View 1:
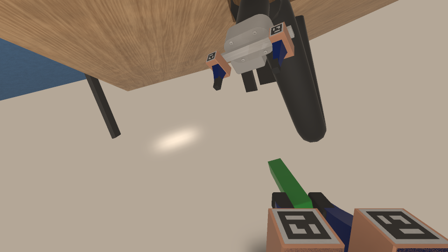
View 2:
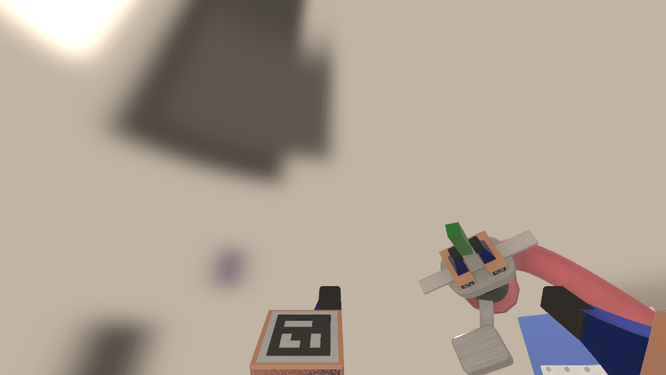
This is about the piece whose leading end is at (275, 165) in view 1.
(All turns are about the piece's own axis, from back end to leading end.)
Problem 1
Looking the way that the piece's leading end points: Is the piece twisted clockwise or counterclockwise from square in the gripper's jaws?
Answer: counterclockwise

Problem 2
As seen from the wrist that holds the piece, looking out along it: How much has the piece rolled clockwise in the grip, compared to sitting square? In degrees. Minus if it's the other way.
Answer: -17.0

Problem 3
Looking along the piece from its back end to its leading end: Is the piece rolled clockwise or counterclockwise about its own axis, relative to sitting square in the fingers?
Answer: counterclockwise

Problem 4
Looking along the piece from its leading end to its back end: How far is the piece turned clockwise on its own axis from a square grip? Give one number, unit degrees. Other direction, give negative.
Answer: 17.0
